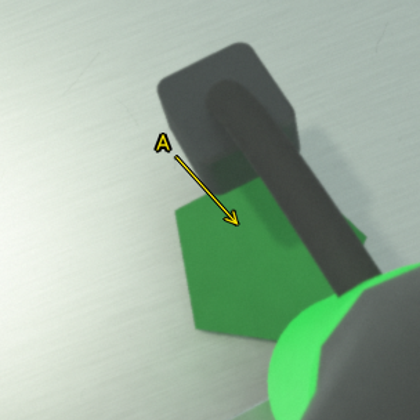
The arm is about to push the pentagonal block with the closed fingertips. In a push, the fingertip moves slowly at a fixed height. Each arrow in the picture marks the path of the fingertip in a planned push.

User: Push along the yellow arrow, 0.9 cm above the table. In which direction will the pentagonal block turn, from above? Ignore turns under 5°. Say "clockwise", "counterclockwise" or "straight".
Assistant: straight
